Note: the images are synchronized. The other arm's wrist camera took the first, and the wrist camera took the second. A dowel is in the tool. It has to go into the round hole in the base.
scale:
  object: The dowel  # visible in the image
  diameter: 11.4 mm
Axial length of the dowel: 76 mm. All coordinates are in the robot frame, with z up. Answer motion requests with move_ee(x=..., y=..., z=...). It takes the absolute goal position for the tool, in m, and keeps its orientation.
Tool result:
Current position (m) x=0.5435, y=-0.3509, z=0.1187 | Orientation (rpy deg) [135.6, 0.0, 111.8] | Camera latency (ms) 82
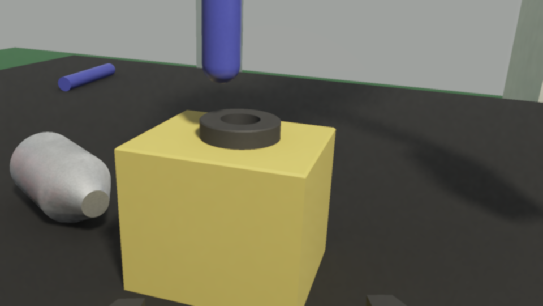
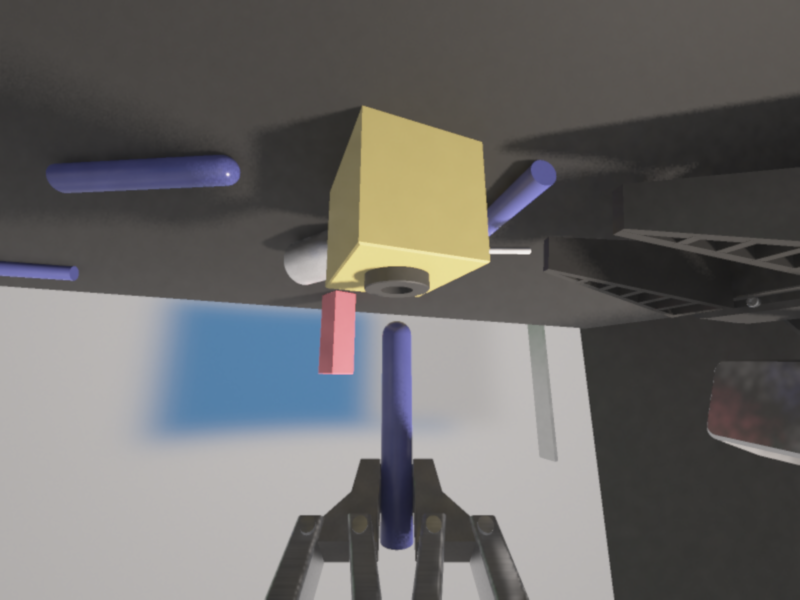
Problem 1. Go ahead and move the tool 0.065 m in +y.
move_ee(x=0.5435, y=-0.2859, z=0.1187)
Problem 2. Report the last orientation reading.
[135.6, 0.0, 111.8]
